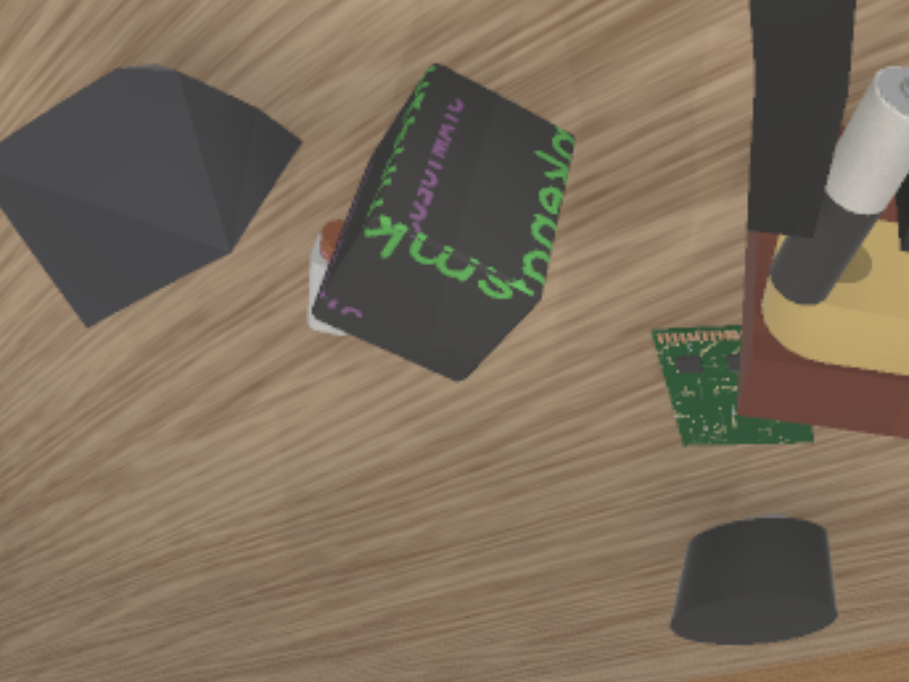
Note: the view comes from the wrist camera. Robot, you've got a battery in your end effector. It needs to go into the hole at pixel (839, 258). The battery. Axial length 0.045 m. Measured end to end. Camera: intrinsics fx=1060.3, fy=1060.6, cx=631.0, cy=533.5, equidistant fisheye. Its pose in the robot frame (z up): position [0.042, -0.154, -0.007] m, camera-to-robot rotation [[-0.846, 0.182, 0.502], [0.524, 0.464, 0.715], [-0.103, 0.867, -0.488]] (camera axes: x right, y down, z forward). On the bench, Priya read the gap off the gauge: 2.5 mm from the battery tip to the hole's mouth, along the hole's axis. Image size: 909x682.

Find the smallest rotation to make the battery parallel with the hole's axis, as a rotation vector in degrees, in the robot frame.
[5, -3, 9]
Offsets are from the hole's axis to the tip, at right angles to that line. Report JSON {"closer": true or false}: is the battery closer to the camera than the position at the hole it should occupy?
{"closer": true}
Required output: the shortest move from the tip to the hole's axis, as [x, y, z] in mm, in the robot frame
[-5.9, 4.3, -8.9]
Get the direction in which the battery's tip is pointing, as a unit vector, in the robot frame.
[0.70, 0.71, -0.10]
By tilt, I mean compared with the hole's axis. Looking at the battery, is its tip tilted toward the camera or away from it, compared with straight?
away
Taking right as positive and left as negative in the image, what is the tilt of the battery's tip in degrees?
-10°
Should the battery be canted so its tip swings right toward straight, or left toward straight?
Right
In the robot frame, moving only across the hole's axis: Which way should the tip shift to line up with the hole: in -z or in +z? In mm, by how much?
-z, 8.9 mm
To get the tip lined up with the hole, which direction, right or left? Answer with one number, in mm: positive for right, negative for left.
5.2
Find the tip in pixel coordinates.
(799,279)
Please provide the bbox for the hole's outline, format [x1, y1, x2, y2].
[806, 234, 871, 283]
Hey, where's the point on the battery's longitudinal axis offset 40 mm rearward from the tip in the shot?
(899,112)
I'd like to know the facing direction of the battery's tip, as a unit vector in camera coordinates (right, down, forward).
[-0.21, 0.37, 0.91]
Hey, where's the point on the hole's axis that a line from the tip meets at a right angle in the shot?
(842,248)
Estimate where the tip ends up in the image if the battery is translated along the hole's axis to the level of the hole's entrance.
(796,290)
